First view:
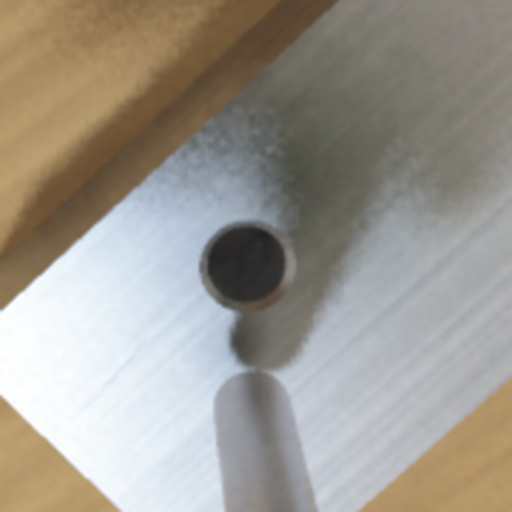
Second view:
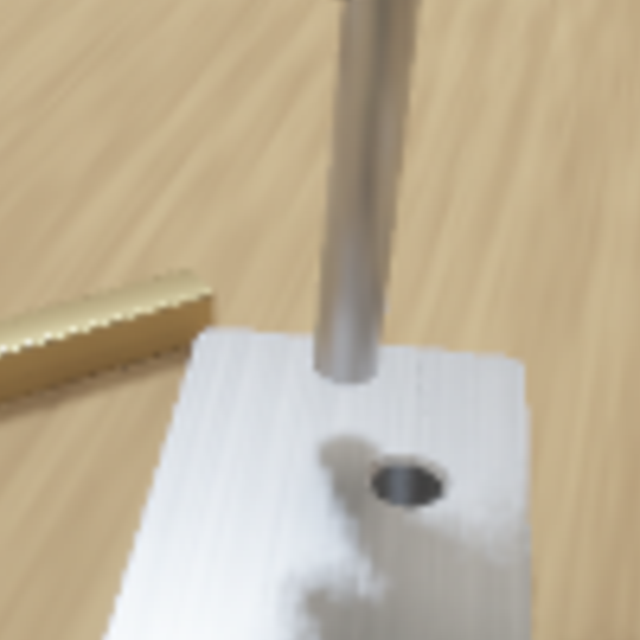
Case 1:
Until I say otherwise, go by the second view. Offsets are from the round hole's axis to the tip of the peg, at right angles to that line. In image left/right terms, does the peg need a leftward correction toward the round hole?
No
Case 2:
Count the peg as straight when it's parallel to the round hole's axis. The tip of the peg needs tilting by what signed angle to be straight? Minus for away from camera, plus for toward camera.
-3°
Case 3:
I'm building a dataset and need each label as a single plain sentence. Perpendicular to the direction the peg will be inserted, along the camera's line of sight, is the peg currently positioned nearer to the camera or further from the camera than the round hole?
It is positioned further from the camera.
